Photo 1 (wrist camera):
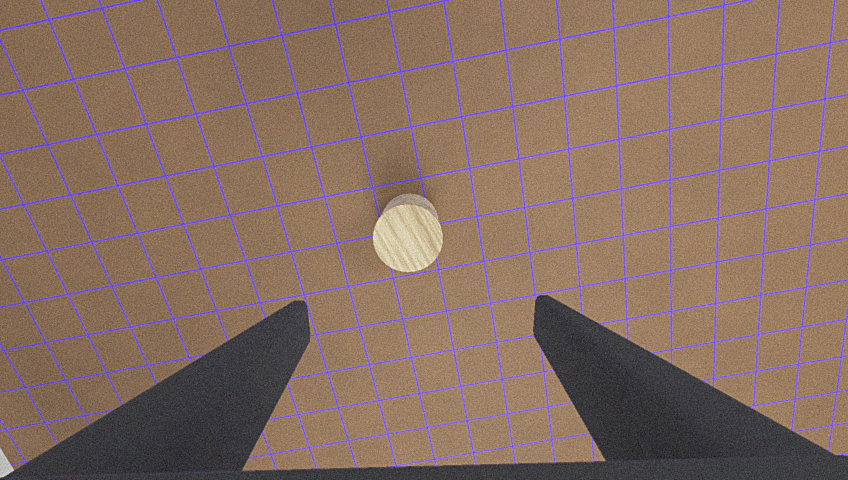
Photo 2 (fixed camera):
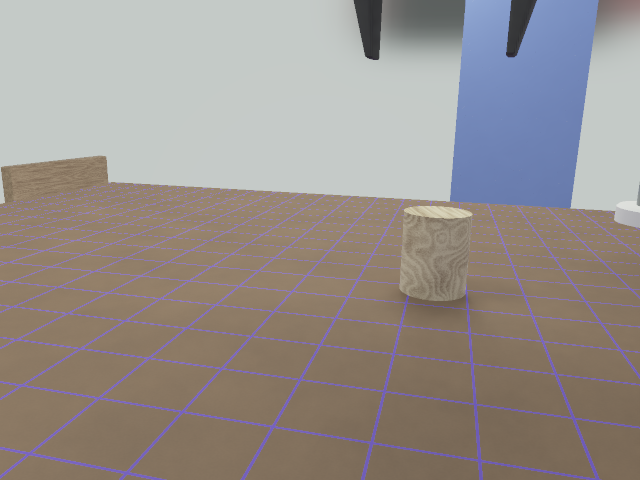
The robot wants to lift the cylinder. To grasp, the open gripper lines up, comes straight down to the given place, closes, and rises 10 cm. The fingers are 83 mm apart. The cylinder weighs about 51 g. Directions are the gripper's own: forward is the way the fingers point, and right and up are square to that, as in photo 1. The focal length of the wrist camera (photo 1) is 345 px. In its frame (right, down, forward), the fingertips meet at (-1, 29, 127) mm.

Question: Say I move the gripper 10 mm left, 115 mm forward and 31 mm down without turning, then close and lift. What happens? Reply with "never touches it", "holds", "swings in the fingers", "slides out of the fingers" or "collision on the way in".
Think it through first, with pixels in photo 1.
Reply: Open fingertips: (349, 282) and (465, 280)
Their height above the table: 37 mm
Way in: clear.
Between the pads: nothing. They close 5 mm to the side of it.
Answer: never touches it

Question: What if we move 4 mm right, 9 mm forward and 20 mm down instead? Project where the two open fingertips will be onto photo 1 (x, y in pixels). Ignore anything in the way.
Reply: (329, 354) and (533, 350)

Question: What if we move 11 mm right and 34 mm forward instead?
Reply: (355, 285) and (534, 281)
